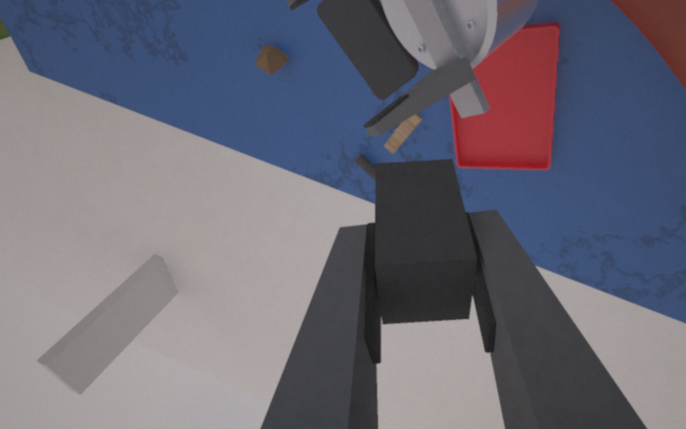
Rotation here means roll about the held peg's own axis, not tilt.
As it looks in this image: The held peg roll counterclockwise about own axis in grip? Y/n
no
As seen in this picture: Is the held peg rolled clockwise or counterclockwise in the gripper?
clockwise
